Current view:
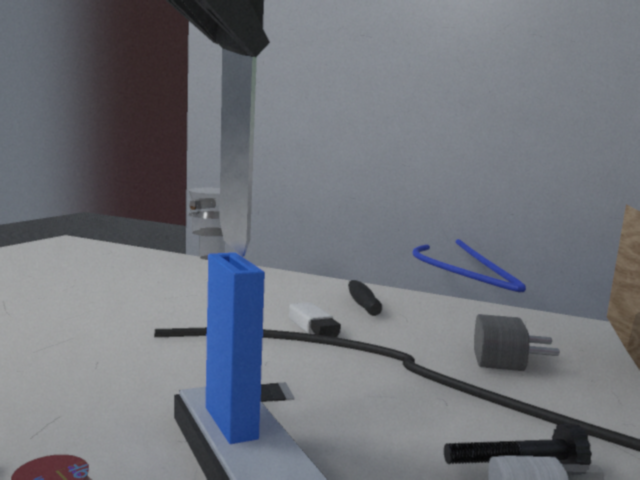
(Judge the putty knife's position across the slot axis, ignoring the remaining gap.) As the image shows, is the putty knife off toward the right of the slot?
No

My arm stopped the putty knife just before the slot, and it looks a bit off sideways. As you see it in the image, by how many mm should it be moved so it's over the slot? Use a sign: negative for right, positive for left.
-0.6 mm

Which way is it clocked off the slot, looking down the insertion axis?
Counterclockwise

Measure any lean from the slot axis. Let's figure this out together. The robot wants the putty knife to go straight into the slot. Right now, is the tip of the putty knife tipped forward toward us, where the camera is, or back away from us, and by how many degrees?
Back away from us, 12 degrees.

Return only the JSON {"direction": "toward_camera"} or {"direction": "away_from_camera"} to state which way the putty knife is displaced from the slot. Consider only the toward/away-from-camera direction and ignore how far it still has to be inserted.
{"direction": "away_from_camera"}

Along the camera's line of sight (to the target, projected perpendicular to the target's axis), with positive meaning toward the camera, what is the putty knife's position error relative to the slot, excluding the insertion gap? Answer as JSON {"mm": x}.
{"mm": -5.4}

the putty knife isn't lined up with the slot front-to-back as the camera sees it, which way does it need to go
forward, toward the camera
